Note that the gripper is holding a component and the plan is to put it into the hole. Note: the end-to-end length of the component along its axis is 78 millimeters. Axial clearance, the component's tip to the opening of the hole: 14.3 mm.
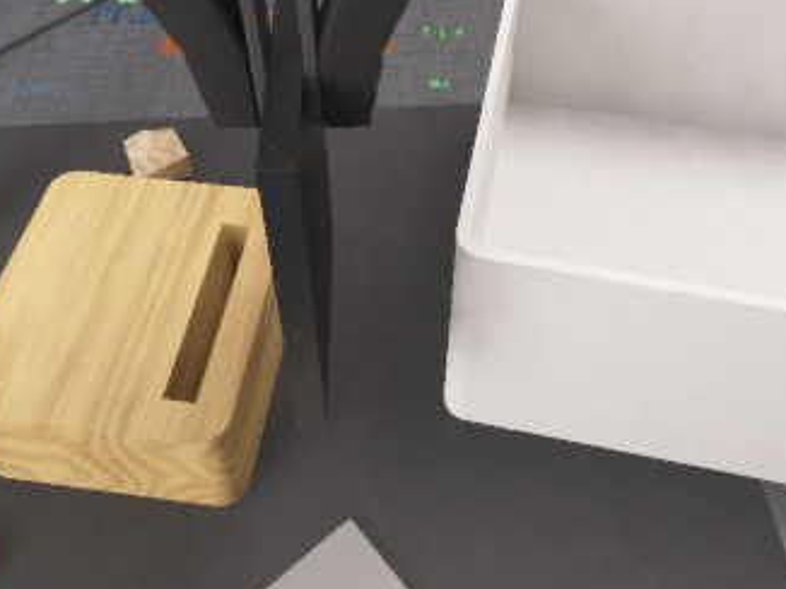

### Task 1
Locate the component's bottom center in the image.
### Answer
(317, 323)

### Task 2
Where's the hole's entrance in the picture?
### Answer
(210, 305)

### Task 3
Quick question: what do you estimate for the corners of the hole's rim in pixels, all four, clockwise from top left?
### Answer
(222, 223), (251, 226), (195, 403), (161, 399)

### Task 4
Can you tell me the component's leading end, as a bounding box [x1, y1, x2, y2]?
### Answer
[298, 234, 333, 429]

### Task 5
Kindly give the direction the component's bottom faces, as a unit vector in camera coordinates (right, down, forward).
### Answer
[-0.01, 0.68, 0.73]

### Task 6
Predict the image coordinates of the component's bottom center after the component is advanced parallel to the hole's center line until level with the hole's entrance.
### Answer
(321, 358)

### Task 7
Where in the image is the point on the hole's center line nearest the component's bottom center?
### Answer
(200, 270)

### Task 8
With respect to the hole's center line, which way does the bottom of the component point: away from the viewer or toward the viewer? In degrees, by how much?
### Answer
2° away

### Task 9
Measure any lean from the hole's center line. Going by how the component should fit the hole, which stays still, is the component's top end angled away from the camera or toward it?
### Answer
The top end is angled 2 degrees toward the camera.

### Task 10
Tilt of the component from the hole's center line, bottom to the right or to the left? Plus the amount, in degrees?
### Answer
0°

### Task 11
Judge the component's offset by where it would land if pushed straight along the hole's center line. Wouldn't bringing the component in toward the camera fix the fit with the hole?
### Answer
No

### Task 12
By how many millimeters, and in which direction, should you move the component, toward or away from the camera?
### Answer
20.7 mm away from the camera

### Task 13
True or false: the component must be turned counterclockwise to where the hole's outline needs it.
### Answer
False
